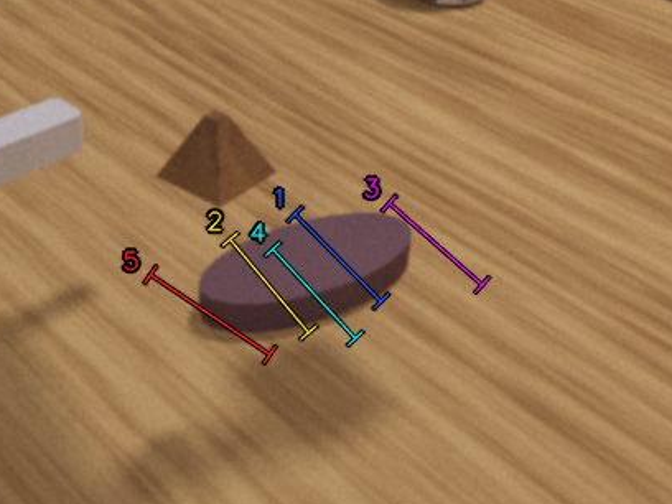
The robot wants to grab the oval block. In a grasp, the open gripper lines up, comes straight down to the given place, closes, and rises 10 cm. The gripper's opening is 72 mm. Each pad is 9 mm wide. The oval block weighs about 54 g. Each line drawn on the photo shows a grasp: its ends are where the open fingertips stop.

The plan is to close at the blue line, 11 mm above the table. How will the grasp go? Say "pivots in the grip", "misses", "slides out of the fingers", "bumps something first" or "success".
success
